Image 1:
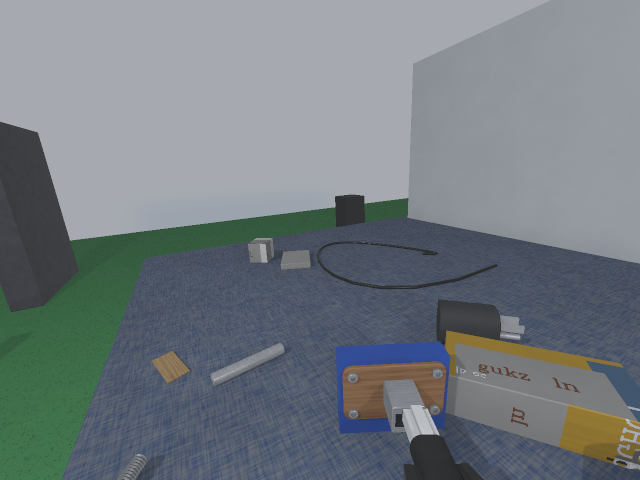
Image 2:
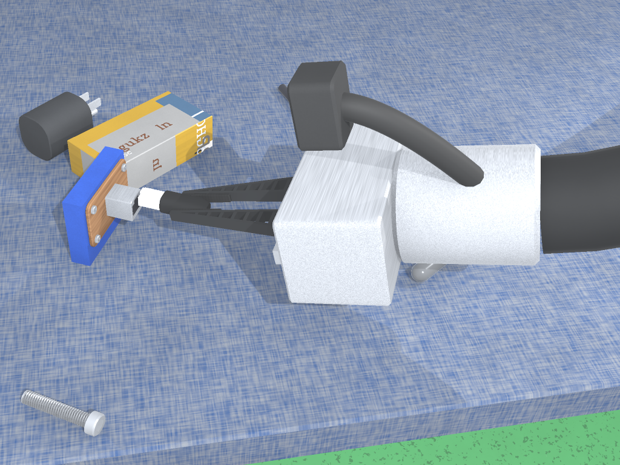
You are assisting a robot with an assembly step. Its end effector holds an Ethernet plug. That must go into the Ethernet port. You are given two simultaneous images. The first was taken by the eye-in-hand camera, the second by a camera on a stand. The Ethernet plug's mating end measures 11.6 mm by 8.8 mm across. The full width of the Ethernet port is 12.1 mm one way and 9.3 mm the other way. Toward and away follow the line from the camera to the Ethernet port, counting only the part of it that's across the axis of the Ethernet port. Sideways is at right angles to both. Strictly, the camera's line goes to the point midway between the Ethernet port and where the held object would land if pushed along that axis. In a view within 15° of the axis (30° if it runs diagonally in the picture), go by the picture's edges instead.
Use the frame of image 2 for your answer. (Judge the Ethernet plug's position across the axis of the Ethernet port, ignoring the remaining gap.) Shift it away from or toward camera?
Away
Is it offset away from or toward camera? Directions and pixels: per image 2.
Toward
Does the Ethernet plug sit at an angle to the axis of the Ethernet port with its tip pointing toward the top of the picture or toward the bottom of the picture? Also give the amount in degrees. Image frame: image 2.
0°
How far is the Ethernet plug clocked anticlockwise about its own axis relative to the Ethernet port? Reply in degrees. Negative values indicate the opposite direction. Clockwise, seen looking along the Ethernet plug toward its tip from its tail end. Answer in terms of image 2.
-3
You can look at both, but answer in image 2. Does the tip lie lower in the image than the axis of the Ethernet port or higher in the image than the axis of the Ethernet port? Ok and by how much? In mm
6.3 mm higher
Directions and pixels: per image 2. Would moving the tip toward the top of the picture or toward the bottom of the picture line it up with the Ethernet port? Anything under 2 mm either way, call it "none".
down
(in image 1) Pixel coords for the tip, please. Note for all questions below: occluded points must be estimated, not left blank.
x=414, y=413
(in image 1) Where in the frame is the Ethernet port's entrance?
x=408, y=420
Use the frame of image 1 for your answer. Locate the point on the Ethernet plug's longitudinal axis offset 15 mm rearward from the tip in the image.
x=426, y=444
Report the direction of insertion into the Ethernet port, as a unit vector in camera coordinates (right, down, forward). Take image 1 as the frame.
[-0.01, -0.26, 0.97]
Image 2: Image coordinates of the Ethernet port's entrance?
x=136, y=205
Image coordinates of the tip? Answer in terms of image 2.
x=141, y=196
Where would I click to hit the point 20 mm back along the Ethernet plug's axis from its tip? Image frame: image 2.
x=170, y=202
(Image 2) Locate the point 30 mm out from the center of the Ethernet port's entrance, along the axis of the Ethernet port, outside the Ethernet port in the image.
x=180, y=214
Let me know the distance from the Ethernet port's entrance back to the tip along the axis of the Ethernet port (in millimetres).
3.0
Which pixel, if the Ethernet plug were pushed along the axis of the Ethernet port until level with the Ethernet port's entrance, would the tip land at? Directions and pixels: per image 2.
x=137, y=195
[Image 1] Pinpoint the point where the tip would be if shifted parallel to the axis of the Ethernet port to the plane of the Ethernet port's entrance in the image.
x=412, y=408
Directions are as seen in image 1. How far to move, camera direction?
6.1 mm away from the camera.
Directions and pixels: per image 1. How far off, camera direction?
6.1 mm too close to the camera.
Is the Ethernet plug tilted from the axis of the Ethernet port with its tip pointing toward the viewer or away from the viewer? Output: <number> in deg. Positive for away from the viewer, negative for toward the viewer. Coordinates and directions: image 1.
0
